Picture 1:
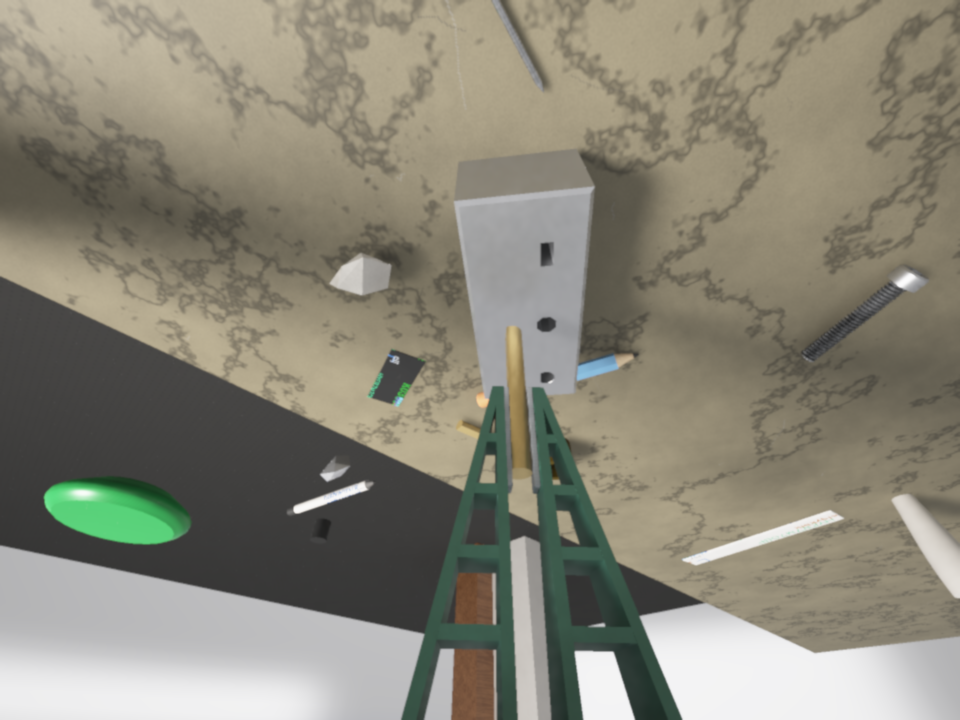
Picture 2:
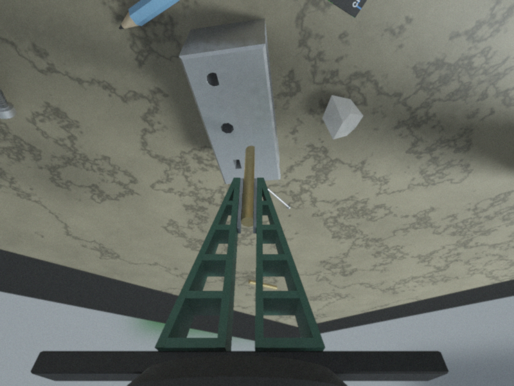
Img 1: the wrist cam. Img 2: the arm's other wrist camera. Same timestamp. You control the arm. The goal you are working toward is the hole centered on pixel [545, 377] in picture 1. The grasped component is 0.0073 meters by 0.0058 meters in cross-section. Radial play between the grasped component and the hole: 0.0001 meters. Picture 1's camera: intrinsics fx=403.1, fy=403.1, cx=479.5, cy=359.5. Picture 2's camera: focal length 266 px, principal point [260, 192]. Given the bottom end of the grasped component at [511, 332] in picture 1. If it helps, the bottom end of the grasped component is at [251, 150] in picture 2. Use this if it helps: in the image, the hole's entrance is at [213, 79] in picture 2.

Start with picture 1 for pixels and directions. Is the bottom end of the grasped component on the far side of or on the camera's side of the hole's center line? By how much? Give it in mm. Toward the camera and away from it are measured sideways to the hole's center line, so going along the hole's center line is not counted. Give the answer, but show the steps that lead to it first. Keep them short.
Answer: Picture 1: leading end at [511, 332], hole at [545, 377]
Picture 2: leading end at [251, 150], hole at [213, 79]
Let g be the gap along the axis, d the offset away from picture 1's camera, and s the offset to the right in picture 1
s ≈ -11.5 mm
In picture 1 it looks -17.9 mm out along the axis: 0.75 g + 0.67 d + 0.03 s = -17.9
In picture 2 it looks 31.8 mm out along the axis: 0.49 g - 0.75 d + 0.45 s = 31.8
Solving: g = 13.0 mm, d = -40.8 mm
=> 40.8 mm to the camera's side
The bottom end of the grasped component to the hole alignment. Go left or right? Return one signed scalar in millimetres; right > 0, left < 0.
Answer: 11.5
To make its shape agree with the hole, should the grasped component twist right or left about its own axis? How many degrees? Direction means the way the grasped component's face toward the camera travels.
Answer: 8° left
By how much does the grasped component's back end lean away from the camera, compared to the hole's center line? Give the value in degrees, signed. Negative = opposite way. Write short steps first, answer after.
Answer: If it were straight, the grasped component would be seen about 41° from end-on
It's seen about 46° from end-on
Its back end leans 46 - 41 = 5° away from the camera, so its leading end points towards the camera
=> 5
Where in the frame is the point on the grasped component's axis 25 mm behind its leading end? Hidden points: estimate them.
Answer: [514, 388]
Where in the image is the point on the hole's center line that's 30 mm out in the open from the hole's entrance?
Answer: [554, 433]
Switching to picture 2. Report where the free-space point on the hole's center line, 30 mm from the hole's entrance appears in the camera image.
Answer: [206, 112]
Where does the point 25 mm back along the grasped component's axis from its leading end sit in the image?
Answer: [250, 178]
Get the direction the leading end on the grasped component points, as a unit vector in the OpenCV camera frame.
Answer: [0.00, -0.72, 0.69]
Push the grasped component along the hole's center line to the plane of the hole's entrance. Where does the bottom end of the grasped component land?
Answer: [251, 136]
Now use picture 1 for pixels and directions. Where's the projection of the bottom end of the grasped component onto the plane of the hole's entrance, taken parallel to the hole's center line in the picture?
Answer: [509, 310]
